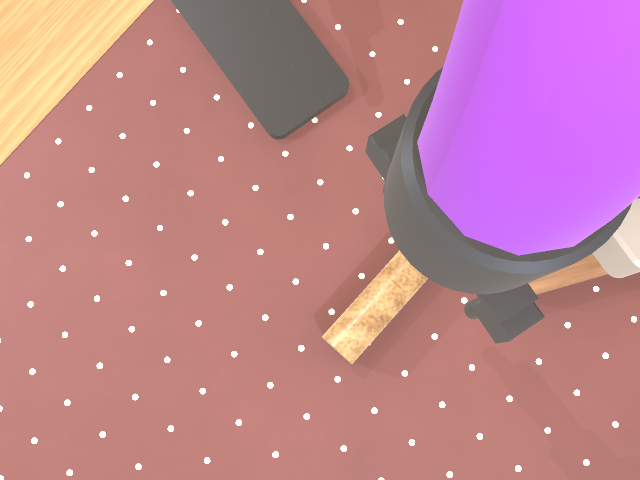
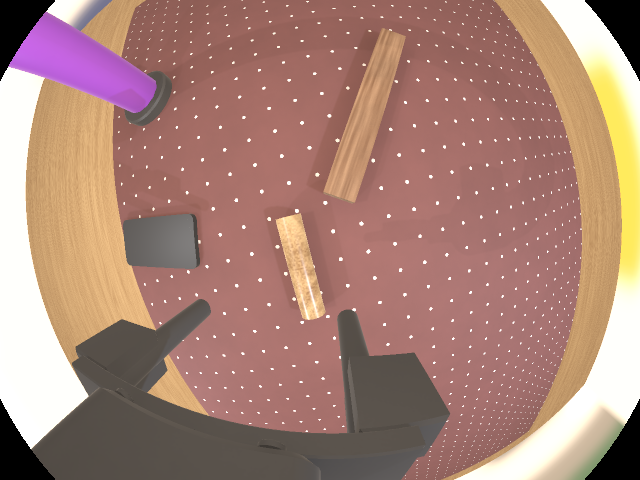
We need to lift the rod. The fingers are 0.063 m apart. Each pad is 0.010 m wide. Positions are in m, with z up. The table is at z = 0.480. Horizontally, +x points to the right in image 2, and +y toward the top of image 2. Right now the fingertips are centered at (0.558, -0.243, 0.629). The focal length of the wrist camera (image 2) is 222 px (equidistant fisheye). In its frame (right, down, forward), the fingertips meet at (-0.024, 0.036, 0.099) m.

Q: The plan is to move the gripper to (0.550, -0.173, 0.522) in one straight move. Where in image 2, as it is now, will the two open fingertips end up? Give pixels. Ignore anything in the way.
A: (254, 188) and (321, 187)

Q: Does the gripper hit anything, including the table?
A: No.

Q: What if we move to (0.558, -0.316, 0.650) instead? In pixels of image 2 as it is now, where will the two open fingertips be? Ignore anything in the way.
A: (223, 429) and (333, 443)

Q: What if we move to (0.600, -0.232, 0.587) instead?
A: (300, 270) and (398, 271)
